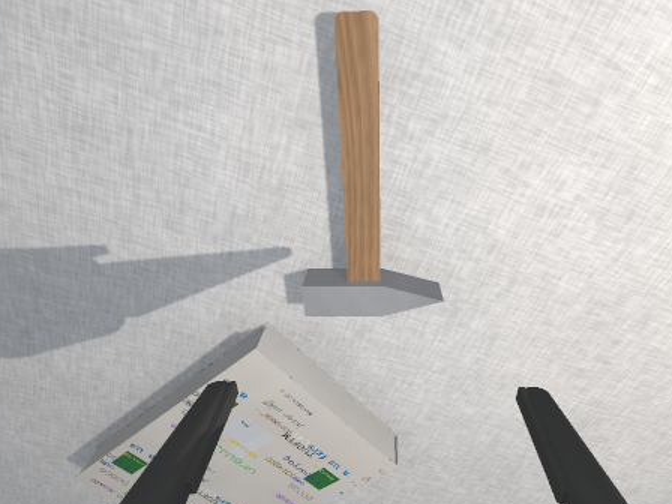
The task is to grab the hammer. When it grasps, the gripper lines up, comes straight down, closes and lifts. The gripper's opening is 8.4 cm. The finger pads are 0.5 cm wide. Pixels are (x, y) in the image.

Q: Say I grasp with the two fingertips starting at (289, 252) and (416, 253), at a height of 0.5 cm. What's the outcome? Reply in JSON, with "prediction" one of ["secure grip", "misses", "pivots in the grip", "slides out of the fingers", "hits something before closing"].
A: {"prediction": "secure grip"}
